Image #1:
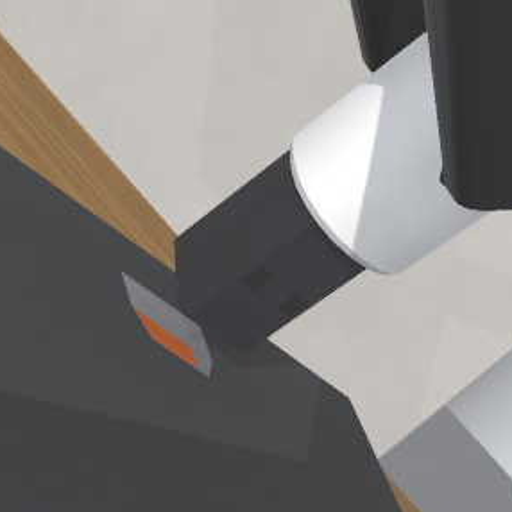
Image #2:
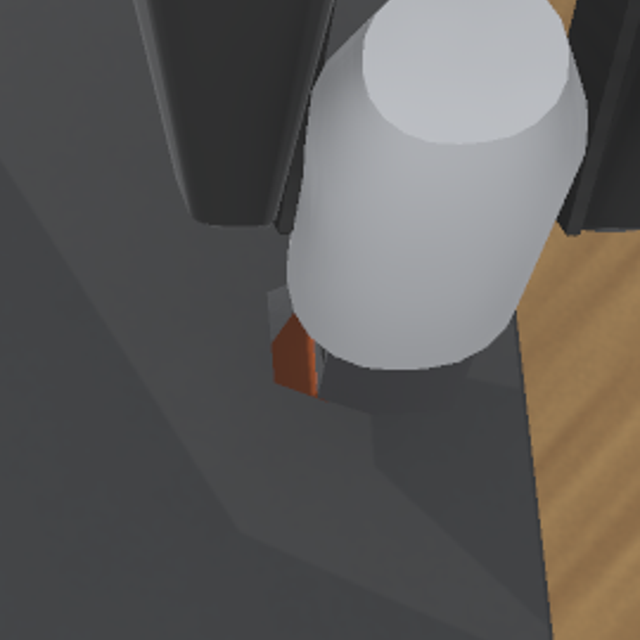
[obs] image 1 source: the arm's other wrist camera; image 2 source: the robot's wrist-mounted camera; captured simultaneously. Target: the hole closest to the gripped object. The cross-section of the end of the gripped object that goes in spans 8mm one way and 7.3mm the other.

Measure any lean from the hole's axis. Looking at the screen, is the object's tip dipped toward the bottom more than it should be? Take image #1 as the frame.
No
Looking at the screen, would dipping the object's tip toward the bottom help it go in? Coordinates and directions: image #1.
Yes
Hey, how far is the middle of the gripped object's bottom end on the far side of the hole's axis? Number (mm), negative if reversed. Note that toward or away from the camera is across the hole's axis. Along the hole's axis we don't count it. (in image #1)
+2.4
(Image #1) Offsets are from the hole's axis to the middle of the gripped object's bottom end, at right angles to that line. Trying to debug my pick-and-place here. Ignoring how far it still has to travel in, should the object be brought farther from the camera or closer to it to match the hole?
Closer
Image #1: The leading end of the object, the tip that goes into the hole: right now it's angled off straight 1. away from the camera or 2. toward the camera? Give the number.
1
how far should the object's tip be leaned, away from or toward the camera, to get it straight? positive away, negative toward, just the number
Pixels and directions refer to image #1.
-9°
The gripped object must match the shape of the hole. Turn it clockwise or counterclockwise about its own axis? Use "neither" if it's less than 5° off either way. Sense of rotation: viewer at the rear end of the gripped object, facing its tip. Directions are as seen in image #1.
neither
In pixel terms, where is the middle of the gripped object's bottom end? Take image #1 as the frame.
(211, 302)
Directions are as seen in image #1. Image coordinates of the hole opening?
(170, 327)
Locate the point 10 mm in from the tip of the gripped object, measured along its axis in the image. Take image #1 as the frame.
(319, 223)
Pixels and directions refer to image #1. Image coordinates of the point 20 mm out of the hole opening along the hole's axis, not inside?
(381, 129)
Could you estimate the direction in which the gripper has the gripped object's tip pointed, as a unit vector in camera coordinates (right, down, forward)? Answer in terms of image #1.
[-0.61, 0.51, 0.60]
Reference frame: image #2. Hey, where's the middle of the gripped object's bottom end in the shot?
(379, 350)
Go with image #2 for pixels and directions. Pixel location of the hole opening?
(334, 336)
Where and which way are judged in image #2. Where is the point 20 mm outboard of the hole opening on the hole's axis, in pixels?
(445, 196)
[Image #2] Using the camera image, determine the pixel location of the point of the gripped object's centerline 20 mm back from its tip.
(419, 212)
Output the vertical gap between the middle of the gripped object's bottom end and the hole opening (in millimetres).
2.8 mm
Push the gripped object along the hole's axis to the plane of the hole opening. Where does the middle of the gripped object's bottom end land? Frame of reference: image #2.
(365, 366)
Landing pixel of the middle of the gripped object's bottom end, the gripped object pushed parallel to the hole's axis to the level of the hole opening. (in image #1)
(184, 327)
